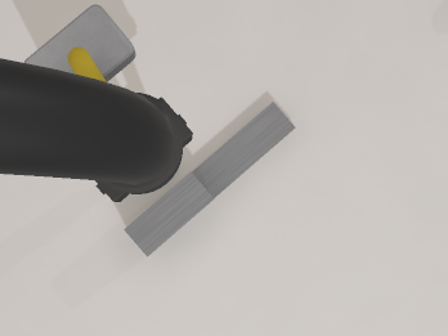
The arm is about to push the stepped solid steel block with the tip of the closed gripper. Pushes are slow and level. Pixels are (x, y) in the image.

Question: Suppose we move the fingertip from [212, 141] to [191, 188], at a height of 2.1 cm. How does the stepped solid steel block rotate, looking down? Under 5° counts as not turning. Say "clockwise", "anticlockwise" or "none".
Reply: none
